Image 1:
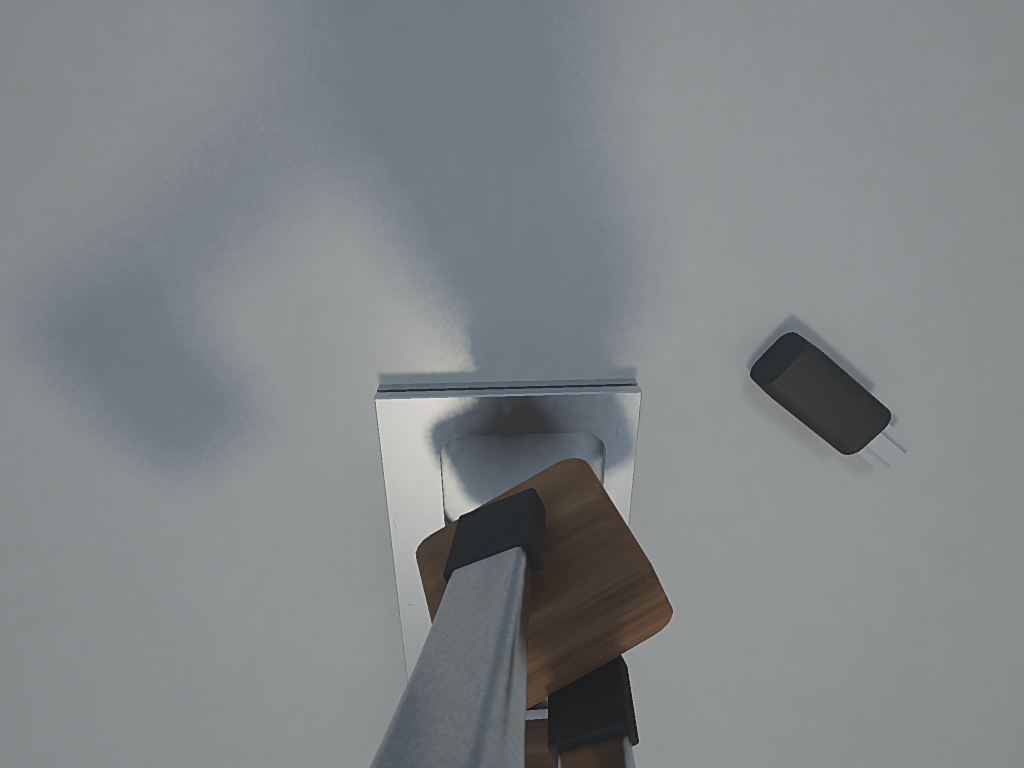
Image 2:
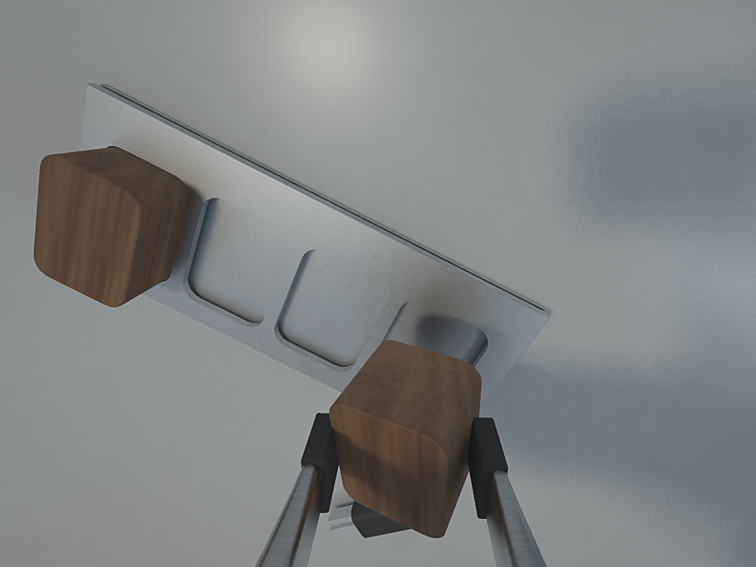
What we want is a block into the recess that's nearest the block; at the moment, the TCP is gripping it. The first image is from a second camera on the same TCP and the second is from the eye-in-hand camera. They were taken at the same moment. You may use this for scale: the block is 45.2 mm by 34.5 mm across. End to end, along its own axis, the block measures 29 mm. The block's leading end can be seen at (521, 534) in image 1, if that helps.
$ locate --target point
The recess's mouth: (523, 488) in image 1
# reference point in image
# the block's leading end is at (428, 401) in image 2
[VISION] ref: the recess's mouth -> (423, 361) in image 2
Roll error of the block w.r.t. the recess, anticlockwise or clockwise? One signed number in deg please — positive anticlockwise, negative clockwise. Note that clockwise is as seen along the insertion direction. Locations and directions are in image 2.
+25
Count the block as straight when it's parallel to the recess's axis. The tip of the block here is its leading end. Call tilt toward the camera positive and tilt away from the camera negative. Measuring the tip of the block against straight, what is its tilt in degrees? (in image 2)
+11°
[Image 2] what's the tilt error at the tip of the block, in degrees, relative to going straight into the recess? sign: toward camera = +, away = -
+11°
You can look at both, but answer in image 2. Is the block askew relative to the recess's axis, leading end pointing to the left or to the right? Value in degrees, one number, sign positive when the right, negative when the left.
+17
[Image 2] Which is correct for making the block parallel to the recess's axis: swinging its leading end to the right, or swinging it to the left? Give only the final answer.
left
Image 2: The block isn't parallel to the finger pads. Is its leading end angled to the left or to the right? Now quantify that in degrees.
right, 25°
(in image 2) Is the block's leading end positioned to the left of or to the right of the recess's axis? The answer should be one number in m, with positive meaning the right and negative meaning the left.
+0.004
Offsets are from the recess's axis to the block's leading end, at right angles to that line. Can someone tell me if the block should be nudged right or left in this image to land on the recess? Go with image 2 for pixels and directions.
It should be nudged left.
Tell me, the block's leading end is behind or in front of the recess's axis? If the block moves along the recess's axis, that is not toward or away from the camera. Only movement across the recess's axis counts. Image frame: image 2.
in front
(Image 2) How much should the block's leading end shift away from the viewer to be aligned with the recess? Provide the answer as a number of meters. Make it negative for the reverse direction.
+0.001
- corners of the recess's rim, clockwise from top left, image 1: (438, 436), (607, 431), (600, 534), (445, 541)
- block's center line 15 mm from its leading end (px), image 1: (543, 586)
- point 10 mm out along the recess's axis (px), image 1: (526, 510)
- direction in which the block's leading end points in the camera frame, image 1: [-0.34, -0.56, 0.75]
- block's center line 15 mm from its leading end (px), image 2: (409, 436)
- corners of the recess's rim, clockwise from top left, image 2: (408, 293), (495, 337), (436, 421), (359, 383)
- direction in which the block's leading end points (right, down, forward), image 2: [0.46, -0.49, 0.74]
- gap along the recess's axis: 0.024 m
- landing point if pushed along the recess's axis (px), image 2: (433, 360)
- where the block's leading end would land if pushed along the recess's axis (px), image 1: (515, 479)
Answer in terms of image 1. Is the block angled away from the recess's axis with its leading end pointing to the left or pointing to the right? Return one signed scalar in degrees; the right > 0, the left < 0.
-15
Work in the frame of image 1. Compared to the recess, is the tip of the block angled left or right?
Left.
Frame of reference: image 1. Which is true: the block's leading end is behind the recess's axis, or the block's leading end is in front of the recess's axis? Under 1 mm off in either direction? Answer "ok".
in front
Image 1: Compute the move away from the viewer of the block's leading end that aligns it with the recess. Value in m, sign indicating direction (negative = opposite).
+0.003
